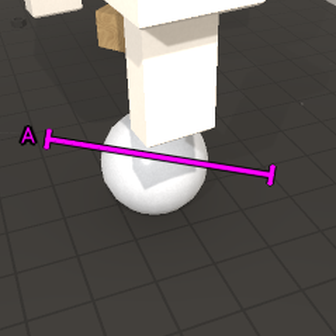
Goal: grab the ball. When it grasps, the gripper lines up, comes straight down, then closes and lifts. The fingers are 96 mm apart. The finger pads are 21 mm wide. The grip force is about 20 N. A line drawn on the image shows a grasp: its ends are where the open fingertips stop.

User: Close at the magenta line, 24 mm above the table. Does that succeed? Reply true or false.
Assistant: true
